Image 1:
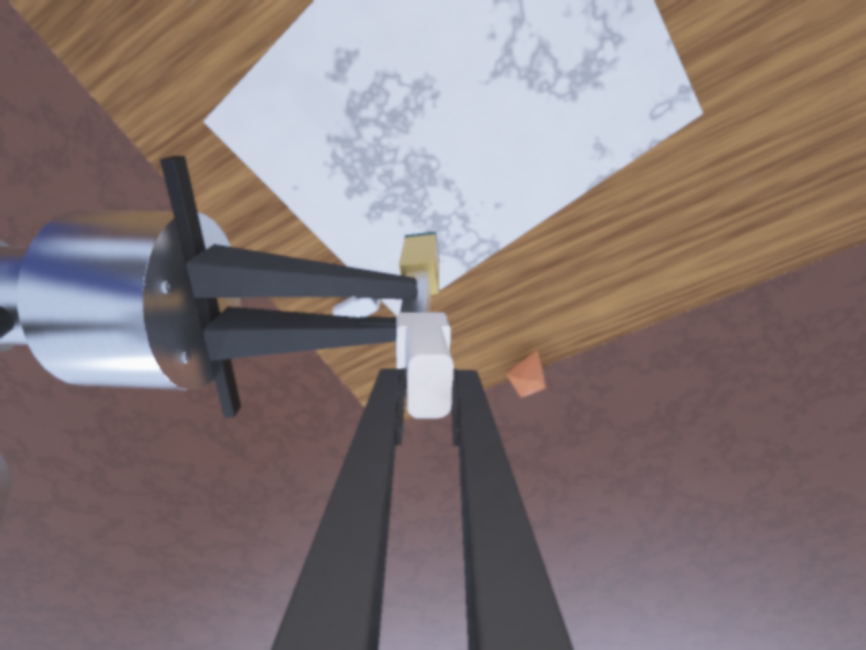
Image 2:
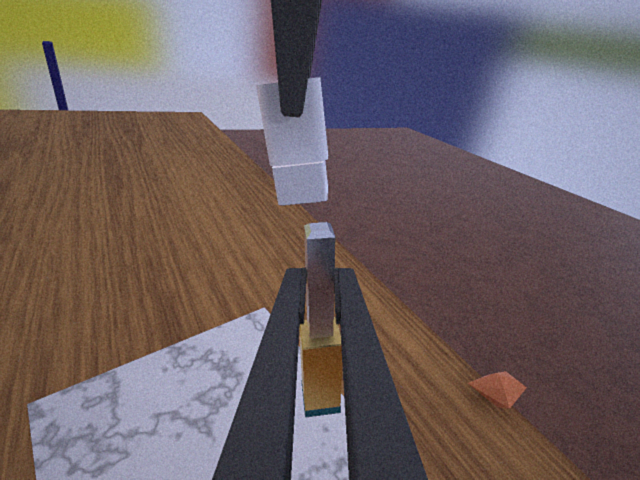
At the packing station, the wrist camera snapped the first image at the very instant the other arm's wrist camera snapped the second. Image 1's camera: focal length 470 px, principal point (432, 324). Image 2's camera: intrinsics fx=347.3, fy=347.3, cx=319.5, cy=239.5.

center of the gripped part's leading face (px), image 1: (420, 334)
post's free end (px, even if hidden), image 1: (413, 333)
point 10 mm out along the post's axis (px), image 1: (412, 345)
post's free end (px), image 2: (319, 226)
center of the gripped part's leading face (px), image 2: (304, 196)
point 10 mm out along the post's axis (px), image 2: (319, 204)
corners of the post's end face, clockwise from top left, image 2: (309, 223), (326, 222), (329, 230), (311, 232)
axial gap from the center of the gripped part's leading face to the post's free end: 12.1 mm
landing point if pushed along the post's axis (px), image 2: (305, 222)
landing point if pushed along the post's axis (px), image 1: (421, 320)

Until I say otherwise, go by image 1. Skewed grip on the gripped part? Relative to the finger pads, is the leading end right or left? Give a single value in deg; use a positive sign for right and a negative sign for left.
-5

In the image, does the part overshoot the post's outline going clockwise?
Yes.

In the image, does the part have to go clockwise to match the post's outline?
No.

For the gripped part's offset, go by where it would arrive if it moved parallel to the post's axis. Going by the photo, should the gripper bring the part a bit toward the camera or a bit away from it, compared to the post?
A bit away from the camera, 6.1 mm.

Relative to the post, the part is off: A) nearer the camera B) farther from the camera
A

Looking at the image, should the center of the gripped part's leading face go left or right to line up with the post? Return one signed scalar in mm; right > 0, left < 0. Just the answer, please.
-3.0

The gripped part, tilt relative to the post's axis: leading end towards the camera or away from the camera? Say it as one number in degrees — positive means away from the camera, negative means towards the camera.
7

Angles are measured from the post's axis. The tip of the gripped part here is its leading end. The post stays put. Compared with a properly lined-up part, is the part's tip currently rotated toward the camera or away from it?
The tip is rotated 7° away from the camera.

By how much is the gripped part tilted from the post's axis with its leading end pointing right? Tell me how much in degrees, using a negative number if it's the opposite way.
-5
